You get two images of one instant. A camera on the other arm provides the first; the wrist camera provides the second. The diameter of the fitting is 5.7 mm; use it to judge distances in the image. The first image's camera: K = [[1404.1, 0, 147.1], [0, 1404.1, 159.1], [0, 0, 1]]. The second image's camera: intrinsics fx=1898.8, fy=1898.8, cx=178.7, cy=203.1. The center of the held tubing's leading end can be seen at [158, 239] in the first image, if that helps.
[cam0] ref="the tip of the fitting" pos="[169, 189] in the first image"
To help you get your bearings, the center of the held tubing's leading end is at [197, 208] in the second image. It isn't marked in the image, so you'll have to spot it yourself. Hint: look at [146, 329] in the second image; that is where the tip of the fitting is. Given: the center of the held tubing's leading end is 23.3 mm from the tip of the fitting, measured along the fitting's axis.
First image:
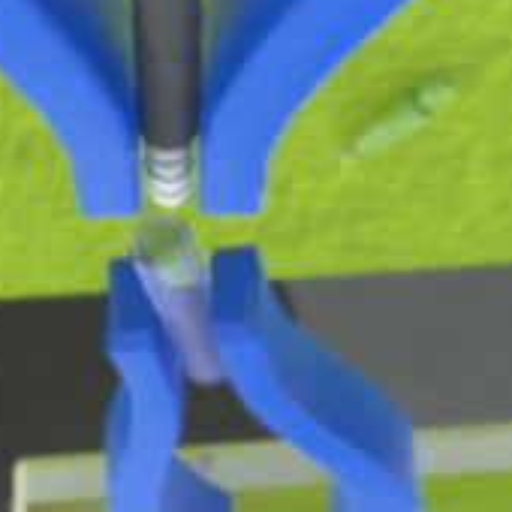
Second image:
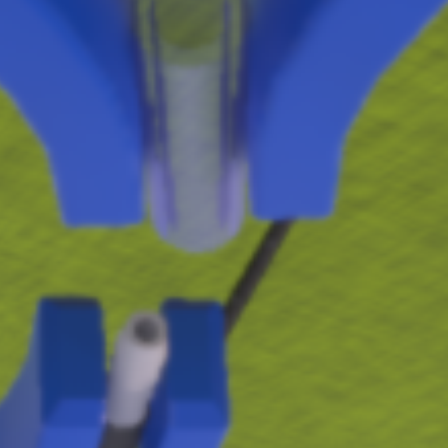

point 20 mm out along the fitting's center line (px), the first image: [170, 242]
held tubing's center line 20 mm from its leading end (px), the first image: [184, 300]
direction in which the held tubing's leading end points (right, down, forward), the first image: [-0.20, -0.51, -0.84]
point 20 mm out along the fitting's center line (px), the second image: [175, 239]
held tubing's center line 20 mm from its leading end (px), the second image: [194, 126]
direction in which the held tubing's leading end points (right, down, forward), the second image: [0.02, 0.35, 0.94]
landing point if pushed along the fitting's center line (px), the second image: [161, 316]
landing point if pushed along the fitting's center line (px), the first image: [156, 177]
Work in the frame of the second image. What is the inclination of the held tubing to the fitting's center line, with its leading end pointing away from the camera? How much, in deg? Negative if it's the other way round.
11.8
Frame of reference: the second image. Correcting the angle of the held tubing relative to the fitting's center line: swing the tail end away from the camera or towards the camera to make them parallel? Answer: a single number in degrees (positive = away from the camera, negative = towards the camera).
11.8
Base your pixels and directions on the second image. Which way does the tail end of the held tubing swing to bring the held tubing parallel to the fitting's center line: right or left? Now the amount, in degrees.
7.2° right
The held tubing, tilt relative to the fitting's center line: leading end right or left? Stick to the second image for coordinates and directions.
right
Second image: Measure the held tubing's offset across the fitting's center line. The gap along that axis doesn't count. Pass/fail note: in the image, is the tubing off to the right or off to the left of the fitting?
Off to the right
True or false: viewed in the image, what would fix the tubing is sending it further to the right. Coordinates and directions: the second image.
False
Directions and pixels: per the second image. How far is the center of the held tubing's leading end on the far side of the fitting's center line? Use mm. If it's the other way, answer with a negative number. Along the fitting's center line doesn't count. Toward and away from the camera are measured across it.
2.0
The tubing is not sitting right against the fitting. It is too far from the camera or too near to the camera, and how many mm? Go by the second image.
Too far from the camera, by 2.0 mm.
